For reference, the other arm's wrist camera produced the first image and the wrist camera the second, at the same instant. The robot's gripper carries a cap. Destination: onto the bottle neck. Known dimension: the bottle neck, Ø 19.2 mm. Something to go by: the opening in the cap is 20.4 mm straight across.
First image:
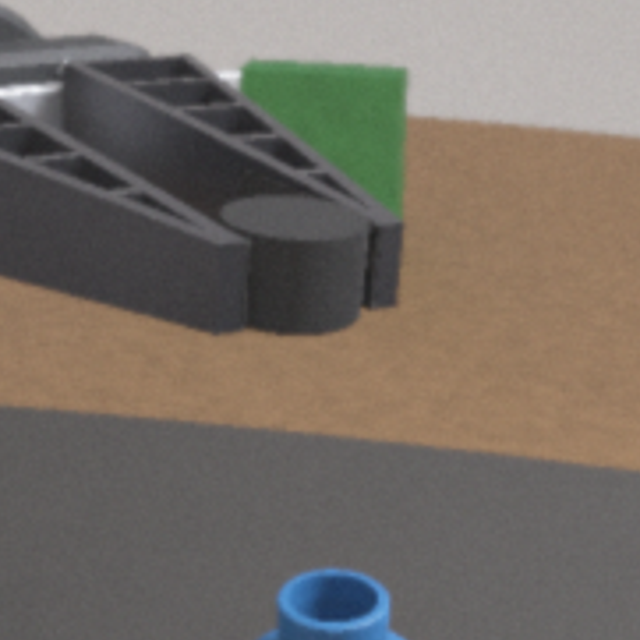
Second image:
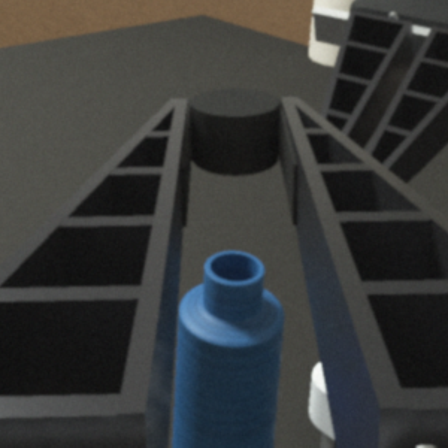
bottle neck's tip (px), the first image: [333, 597]
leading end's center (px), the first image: [287, 310]
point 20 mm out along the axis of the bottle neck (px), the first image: [335, 495]
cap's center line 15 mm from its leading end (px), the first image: [294, 225]
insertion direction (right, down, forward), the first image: [-0.01, 0.81, 0.58]
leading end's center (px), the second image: [235, 158]
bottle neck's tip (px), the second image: [234, 266]
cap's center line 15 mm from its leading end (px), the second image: [234, 106]
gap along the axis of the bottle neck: 46 mm
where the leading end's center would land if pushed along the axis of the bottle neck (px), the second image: [225, 304]
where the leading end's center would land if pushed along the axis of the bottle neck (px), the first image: [287, 545]
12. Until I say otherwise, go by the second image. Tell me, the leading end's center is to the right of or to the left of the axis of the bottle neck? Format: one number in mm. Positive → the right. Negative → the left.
-2
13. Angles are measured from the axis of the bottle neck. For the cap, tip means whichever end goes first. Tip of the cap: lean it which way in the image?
Left
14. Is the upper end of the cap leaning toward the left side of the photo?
Yes
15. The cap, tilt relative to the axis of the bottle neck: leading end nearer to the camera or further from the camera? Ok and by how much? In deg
nearer, 2°
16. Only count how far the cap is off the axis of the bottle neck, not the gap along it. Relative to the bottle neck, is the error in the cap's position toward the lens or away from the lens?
Toward the lens
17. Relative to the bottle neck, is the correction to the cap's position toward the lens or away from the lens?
Away from the lens
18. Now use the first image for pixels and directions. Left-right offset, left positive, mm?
8 mm
